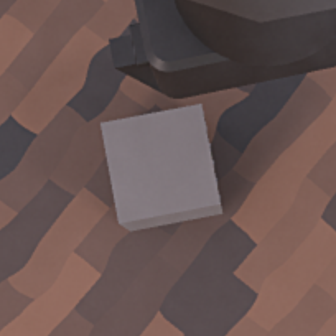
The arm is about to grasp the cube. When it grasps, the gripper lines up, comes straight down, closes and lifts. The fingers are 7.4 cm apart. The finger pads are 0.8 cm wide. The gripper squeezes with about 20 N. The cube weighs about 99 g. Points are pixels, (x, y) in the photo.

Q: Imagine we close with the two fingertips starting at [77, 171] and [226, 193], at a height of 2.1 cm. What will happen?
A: It's held firmly, and lifts cleanly.
